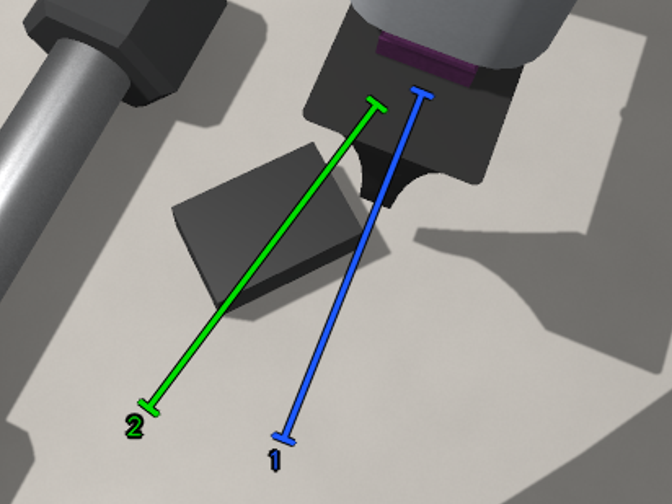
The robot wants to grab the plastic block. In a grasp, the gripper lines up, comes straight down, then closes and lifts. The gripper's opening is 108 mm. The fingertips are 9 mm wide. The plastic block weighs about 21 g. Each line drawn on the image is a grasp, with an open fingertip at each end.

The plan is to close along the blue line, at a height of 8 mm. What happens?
A finger catches its edge, and pushes it aside.
